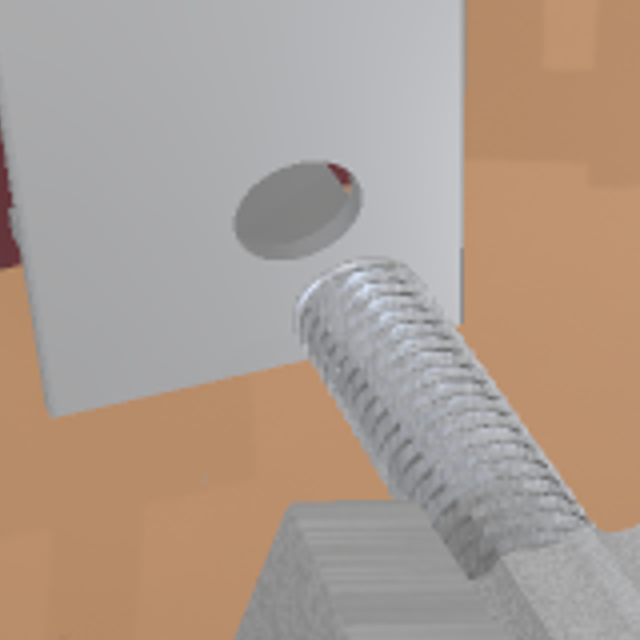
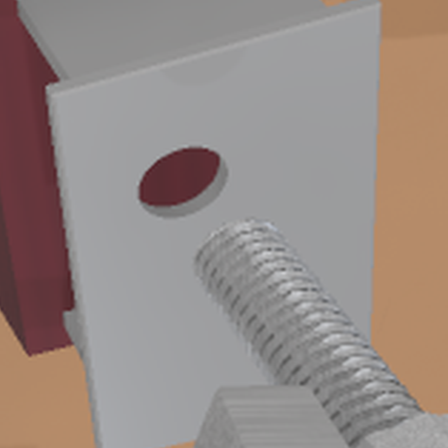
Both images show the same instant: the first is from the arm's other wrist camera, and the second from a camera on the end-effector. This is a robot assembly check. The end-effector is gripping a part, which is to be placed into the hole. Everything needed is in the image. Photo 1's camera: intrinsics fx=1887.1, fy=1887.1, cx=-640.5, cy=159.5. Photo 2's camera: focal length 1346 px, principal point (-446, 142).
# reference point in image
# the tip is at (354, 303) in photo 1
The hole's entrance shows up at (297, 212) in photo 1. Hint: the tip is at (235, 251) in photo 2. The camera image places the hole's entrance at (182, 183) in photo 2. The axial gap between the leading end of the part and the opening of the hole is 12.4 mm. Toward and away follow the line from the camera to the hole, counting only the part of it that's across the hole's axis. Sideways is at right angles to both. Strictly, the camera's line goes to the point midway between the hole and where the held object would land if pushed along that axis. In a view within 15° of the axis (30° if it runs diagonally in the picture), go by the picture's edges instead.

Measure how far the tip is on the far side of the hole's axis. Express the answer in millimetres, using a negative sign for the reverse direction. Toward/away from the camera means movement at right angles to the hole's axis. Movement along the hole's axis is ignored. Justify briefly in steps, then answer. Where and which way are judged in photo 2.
Photo 2: tip at (235, 251), hole at (182, 183)
Photo 1: tip at (354, 303), hole at (297, 212)
Let g be the gap along the axis, d the offset away from photo 2's camera, and s the offset to the right in photo 2
s ≈ 0.4 mm
In photo 2 it looks 9.1 mm out along the axis: 0.7 g + 0.71 d = 9.1
In photo 1 it looks 8.2 mm out along the axis: 0.69 g - 0.72 d = 8.2
Solving: g = 12.4 mm, d = 0.5 mm
Answer: 0.5
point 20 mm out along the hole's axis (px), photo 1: (407, 370)
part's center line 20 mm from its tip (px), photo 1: (473, 486)
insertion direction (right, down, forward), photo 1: [0.00, -0.57, 0.82]
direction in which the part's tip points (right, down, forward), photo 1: [0.02, -0.57, 0.82]
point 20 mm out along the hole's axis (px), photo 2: (262, 296)
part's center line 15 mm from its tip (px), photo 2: (305, 346)
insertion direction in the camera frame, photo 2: [-0.03, -0.57, 0.82]
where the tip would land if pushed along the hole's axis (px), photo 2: (187, 184)
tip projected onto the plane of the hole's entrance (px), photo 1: (290, 209)
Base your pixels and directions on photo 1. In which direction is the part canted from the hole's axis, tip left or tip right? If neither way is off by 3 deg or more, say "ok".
ok
